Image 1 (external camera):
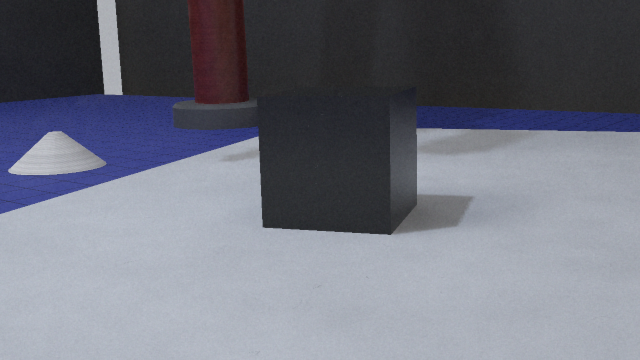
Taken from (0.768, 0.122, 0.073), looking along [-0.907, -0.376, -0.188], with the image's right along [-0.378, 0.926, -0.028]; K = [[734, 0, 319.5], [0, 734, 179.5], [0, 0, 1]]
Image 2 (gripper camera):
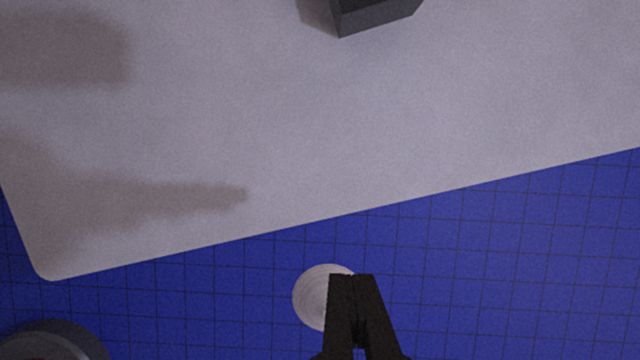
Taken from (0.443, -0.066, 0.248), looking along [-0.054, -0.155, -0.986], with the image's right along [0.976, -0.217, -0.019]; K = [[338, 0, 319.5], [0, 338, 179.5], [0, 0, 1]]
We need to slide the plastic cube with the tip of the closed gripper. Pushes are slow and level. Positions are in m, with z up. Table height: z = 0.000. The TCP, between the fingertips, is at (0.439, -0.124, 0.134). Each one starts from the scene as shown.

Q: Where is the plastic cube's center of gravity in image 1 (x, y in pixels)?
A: (342, 154)

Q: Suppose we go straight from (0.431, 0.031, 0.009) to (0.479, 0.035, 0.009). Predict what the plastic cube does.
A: It slides, and turns clockwise by about 35° (seen from above).

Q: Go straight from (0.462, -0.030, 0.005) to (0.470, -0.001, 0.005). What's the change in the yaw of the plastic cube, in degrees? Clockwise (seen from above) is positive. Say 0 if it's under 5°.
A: 11
